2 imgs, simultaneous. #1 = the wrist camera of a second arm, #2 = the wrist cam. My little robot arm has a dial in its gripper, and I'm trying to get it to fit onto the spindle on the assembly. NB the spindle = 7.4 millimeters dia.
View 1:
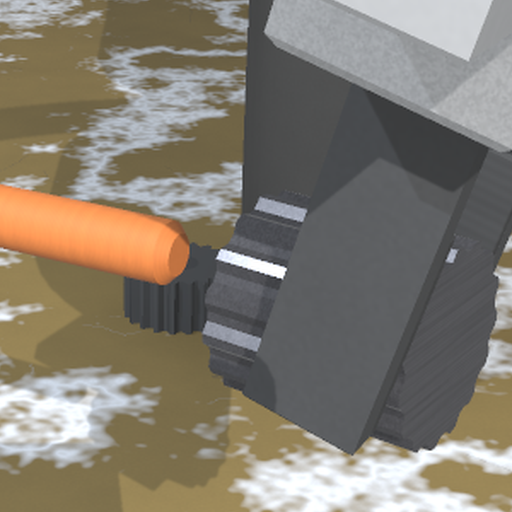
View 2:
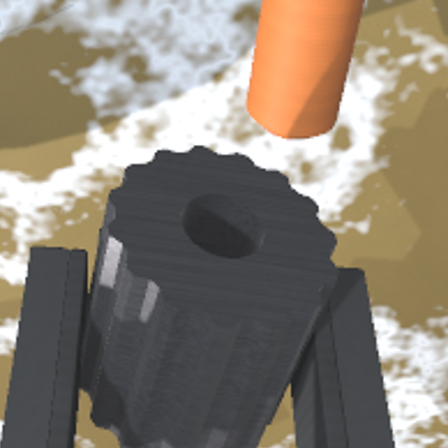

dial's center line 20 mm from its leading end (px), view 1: (430, 341)
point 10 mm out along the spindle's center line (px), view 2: (271, 210)
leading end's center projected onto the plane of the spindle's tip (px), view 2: (239, 118)
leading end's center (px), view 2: (222, 224)

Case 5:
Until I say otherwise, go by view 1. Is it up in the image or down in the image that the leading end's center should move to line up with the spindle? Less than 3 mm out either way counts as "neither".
neither

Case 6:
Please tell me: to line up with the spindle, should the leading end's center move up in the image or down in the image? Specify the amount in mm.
up, 1.8 mm
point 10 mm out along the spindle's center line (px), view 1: (259, 272)
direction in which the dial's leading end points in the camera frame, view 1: [-0.82, -0.26, 0.51]
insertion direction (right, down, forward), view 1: [-0.88, -0.21, 0.43]
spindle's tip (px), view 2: (288, 121)

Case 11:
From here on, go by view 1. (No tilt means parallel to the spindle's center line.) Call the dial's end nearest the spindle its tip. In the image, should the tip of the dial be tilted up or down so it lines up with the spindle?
down
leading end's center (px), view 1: (260, 289)
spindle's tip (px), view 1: (179, 255)
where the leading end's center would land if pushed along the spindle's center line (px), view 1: (160, 267)

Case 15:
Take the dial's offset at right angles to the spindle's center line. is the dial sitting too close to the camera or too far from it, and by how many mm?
too close to the camera, 3.7 mm

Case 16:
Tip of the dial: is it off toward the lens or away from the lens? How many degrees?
Away from the lens, 5°

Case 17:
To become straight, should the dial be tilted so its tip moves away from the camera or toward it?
It should be tilted so its tip moves toward the camera.

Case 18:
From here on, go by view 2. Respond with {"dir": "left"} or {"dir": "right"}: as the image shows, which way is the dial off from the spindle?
{"dir": "left"}

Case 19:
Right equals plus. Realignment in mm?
4.1 mm
